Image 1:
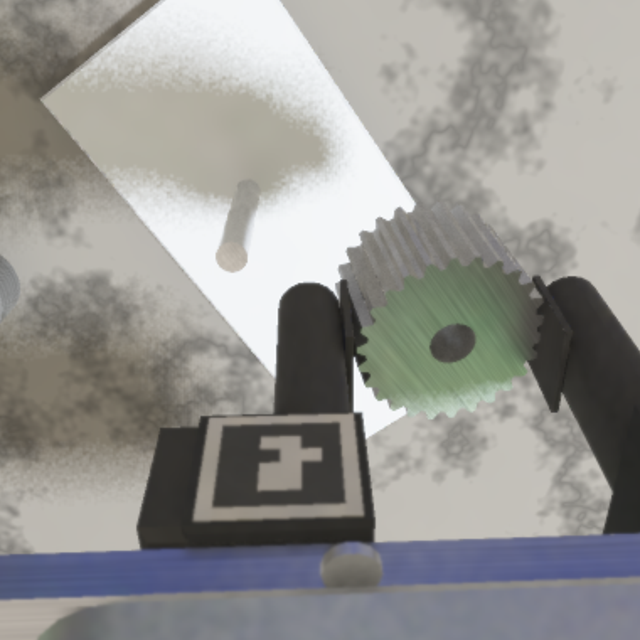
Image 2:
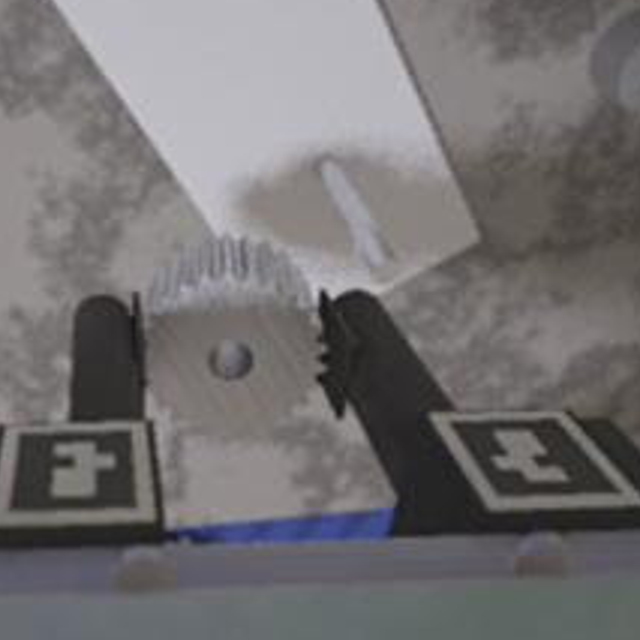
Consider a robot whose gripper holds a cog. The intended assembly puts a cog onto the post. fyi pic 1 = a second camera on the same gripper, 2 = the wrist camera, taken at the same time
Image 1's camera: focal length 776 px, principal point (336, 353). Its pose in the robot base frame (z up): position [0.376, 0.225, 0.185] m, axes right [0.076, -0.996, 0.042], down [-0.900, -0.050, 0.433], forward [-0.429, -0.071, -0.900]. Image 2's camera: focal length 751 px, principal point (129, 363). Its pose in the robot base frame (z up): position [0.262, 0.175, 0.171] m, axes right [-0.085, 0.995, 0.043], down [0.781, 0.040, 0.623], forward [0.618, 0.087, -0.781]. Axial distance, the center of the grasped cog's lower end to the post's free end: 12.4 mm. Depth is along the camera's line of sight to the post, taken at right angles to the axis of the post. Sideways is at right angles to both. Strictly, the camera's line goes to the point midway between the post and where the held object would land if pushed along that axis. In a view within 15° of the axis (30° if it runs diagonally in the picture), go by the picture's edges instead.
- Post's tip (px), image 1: (231, 257)
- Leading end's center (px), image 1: (420, 281)
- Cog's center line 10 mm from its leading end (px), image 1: (437, 314)
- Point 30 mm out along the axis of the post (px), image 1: (214, 325)
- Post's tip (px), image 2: (386, 272)
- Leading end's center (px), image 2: (227, 311)
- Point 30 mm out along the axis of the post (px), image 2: (447, 375)
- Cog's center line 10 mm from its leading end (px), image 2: (229, 337)
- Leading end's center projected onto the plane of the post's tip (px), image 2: (218, 273)
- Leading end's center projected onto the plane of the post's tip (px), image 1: (410, 256)
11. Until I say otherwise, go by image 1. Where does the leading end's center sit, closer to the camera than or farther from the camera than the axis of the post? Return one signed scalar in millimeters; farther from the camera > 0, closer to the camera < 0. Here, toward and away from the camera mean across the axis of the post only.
2
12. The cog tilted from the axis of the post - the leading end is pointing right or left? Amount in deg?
7 degrees left
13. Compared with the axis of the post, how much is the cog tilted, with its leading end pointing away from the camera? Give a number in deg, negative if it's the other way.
-11
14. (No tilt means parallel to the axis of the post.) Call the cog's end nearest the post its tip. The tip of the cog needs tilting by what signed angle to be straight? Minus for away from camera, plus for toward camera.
-11°
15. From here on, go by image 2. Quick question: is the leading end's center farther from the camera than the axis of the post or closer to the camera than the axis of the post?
Closer
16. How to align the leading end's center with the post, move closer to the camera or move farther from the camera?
Farther
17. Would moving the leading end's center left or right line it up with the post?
Right
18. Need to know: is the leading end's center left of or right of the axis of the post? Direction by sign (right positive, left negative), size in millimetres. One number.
-28
